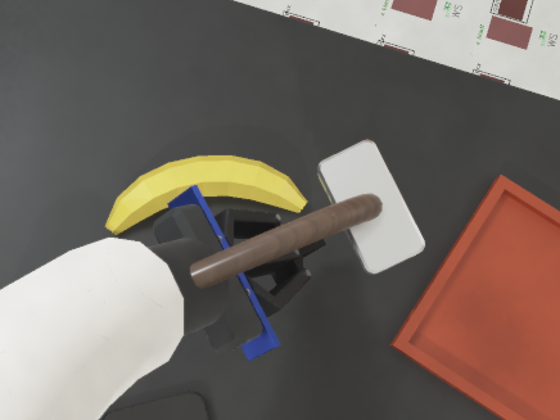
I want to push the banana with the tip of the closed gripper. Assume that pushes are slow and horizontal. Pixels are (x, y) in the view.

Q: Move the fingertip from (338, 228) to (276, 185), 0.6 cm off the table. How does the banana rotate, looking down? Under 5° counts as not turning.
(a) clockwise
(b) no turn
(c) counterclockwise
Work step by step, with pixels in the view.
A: In the view, it goes mostly left.
The center of mass is at (202, 185).
The push's line passes above the center of mass.
Pushing left, above the center of mass, turns it counterclockwise.
Answer: c
